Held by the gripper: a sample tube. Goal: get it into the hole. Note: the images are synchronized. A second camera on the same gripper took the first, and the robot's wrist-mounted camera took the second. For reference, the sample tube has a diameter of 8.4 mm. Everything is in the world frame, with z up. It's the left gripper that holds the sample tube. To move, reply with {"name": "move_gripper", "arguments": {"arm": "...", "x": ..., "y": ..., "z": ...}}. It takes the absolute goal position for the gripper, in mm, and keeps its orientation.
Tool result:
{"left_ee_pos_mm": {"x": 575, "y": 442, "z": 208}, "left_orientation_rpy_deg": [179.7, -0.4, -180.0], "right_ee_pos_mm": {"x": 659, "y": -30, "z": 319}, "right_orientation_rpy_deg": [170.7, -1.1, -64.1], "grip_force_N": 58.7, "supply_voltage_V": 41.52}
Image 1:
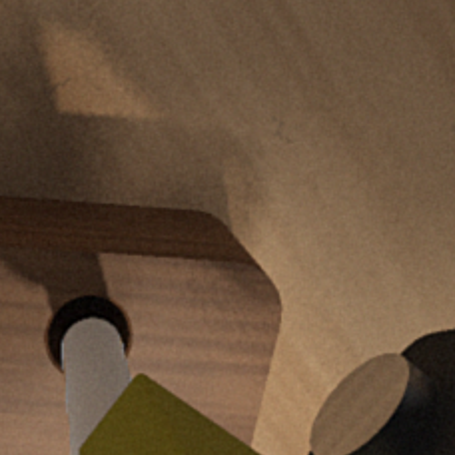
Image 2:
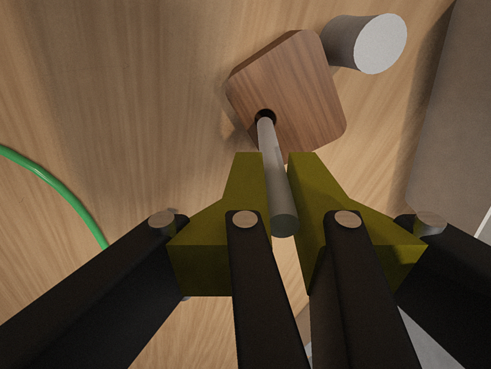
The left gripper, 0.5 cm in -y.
{"name": "move_gripper", "arguments": {"arm": "left", "x": 575, "y": 437, "z": 208}}
